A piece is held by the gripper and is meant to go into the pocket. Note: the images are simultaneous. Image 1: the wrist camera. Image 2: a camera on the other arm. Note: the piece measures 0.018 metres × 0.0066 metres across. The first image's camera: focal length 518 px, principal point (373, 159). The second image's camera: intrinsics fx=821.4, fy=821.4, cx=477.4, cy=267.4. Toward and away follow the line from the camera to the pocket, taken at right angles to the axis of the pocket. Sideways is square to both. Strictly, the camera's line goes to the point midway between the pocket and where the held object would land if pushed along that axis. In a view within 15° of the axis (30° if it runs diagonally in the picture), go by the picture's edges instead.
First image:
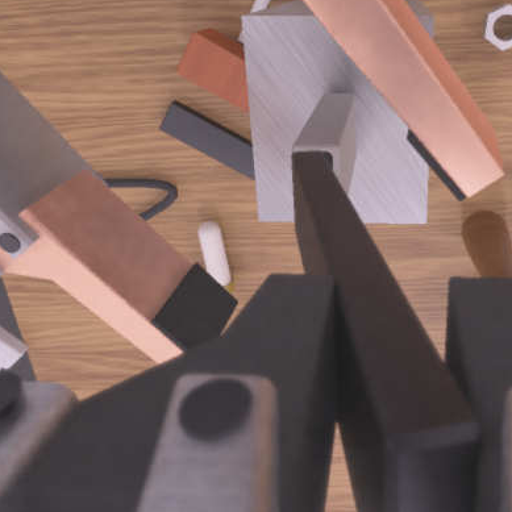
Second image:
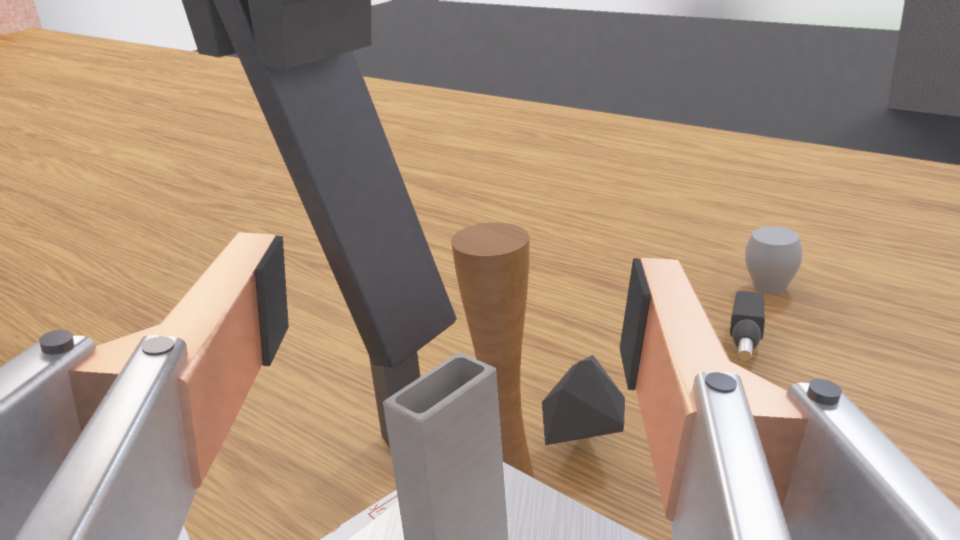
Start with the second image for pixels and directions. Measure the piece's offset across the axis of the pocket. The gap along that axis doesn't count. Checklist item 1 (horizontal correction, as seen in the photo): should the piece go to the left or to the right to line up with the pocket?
Right

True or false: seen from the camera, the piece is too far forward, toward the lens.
True

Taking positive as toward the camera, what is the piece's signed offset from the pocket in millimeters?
+3 mm

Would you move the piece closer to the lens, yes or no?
No

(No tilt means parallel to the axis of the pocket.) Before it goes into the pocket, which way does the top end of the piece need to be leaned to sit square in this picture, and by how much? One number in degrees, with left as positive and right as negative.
-14°

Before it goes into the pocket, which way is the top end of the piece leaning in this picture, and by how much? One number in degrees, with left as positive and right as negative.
14°

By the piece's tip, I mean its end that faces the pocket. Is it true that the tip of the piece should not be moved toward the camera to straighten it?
Yes
